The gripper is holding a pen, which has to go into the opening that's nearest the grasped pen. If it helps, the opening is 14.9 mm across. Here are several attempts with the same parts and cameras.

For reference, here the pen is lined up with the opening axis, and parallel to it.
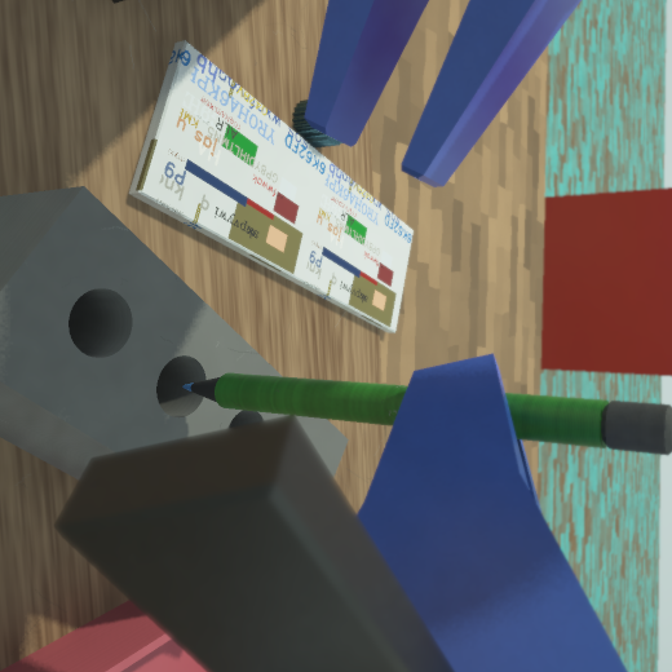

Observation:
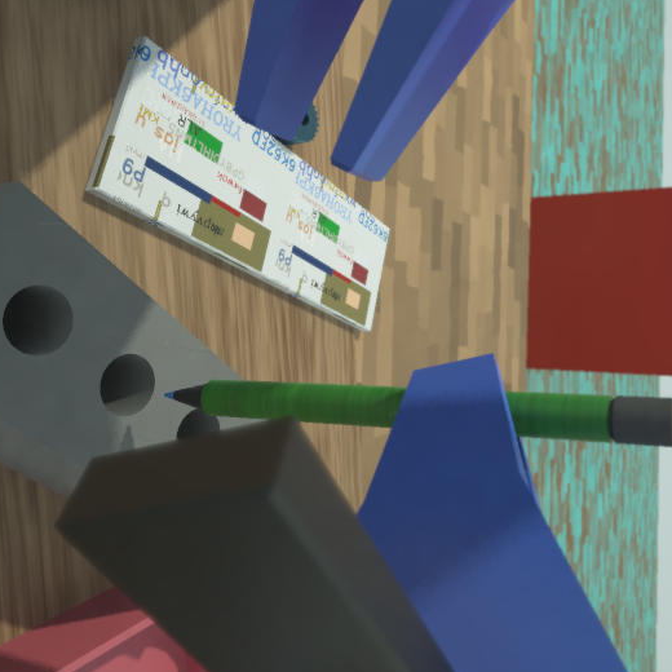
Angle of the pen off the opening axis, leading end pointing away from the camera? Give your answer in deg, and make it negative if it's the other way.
-4
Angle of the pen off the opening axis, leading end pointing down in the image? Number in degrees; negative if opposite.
2
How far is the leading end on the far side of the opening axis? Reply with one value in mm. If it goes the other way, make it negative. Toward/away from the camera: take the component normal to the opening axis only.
1.9
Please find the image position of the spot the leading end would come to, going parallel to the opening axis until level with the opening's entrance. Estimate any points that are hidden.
[134, 391]
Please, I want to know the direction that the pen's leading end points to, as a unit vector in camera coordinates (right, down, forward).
[-0.92, 0.02, 0.40]

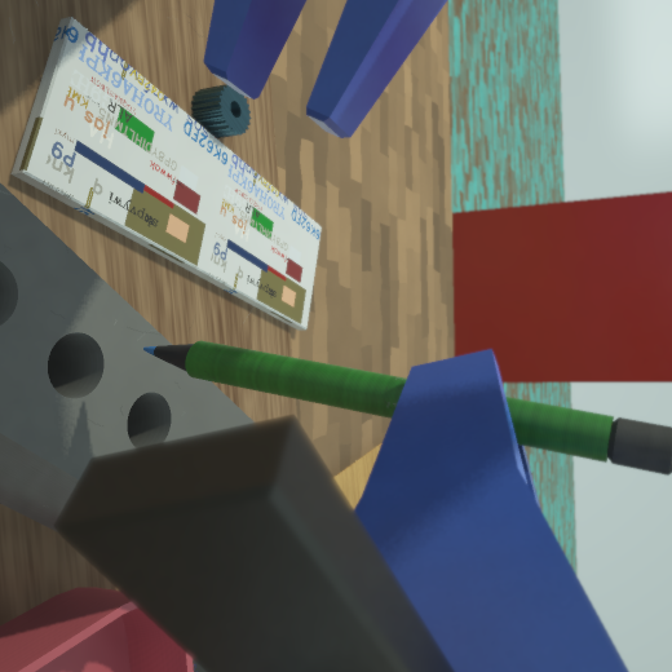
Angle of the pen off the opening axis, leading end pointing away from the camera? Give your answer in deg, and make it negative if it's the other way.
-3
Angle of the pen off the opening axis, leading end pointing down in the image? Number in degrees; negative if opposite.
-10
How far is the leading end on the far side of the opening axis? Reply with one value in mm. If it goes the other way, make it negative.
3.6
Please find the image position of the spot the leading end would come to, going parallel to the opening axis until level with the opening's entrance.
[90, 350]
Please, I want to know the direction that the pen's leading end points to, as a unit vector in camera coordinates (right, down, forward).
[-0.94, -0.13, 0.31]

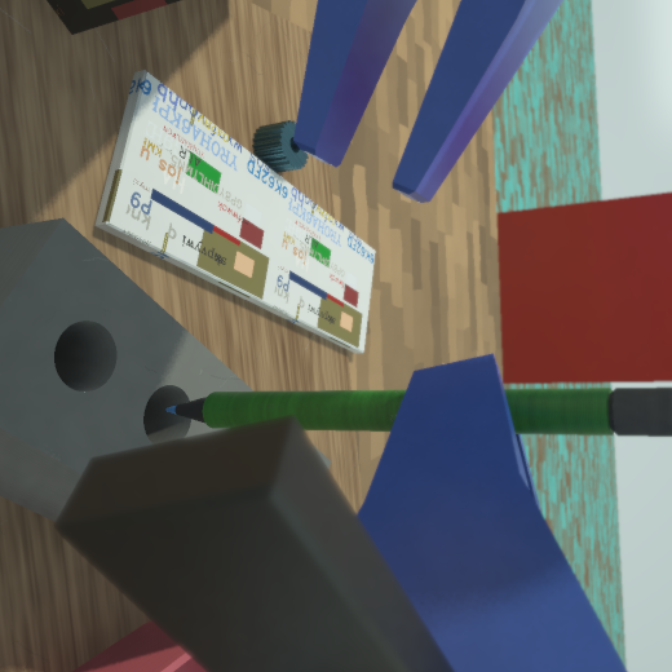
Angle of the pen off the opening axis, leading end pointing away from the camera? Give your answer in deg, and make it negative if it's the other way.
0
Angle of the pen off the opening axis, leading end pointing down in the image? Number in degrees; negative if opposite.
0
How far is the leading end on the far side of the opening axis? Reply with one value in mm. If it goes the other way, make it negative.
-2.9
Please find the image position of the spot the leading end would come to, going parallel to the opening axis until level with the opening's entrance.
[159, 409]
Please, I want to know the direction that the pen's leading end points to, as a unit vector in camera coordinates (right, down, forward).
[-0.91, 0.06, 0.40]

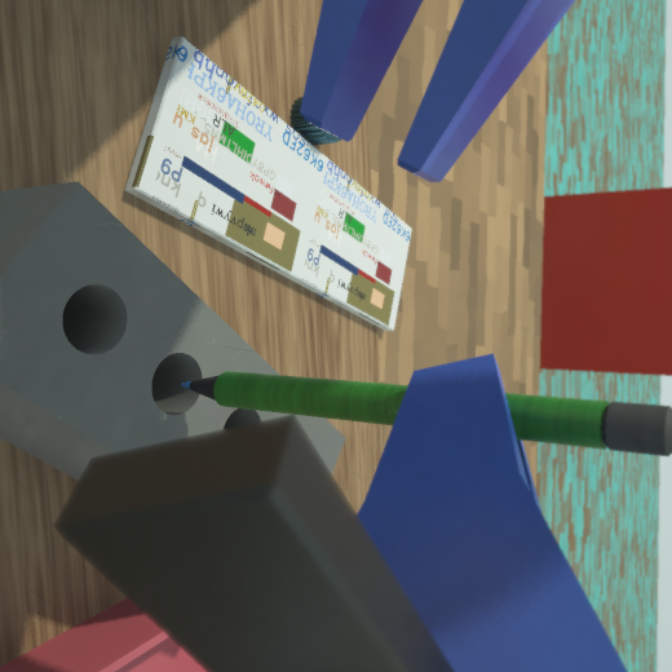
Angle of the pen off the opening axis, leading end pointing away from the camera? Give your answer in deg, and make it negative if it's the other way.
0
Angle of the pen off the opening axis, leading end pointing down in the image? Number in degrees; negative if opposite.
0
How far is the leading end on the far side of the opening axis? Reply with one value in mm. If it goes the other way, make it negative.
1.0
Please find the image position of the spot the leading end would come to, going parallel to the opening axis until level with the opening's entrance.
[181, 384]
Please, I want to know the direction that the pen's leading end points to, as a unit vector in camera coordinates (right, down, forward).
[-0.88, -0.01, 0.47]

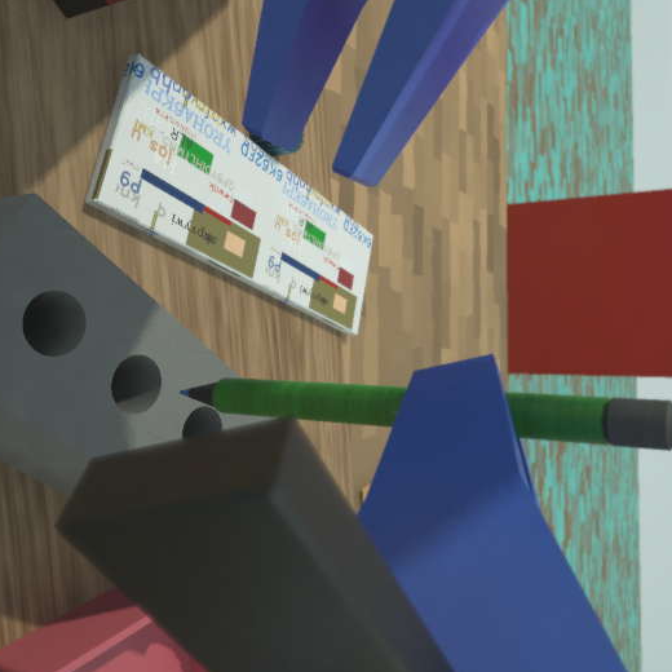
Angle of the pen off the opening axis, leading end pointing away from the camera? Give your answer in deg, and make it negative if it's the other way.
1
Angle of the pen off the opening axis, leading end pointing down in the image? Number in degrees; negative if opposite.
-1
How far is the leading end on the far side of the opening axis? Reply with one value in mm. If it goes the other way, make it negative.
-0.7
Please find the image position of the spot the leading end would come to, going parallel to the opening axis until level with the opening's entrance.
[134, 390]
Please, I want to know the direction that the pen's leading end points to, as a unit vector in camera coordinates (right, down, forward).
[-0.89, 0.02, 0.46]

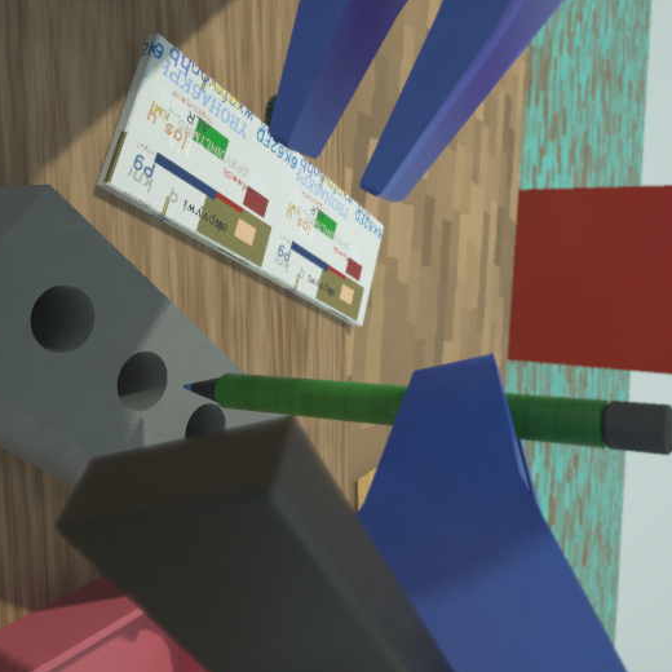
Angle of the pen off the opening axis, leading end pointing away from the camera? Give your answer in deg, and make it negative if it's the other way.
3
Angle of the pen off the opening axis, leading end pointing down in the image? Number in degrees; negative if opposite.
2
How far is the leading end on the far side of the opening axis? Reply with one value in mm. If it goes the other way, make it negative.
1.6
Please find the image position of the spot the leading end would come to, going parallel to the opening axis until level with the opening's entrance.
[148, 381]
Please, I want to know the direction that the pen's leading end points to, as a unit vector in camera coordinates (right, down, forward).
[-0.88, 0.00, 0.47]

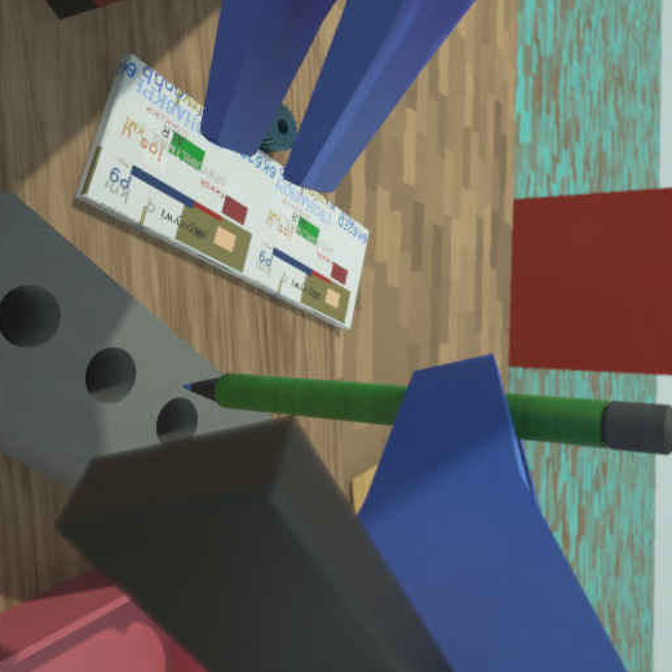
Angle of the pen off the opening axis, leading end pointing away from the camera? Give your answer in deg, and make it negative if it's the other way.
0
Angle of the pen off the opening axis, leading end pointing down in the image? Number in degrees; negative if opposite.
0
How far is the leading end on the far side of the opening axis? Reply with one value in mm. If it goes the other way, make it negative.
-1.1
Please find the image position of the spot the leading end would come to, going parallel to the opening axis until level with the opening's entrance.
[107, 379]
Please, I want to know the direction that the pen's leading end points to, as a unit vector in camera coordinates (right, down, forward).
[-0.88, 0.00, 0.47]
